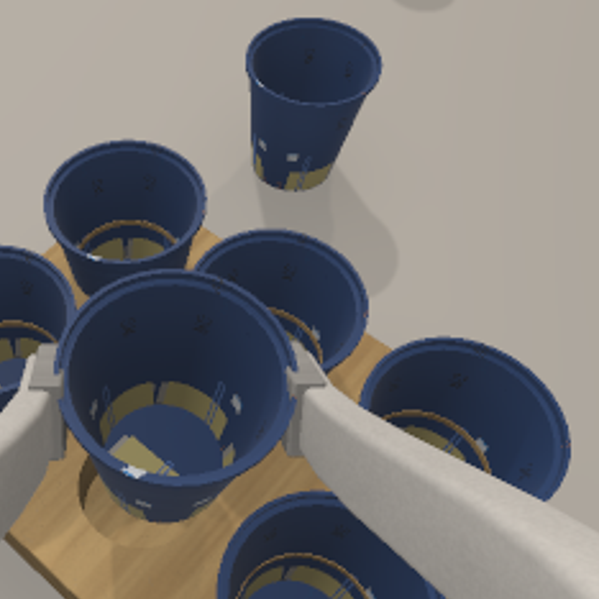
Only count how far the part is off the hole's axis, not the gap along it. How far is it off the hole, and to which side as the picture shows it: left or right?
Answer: 5 mm to the right
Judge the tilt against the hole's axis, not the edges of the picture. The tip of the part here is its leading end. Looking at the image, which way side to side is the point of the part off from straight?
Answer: Left
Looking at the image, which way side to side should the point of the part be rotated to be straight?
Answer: Right
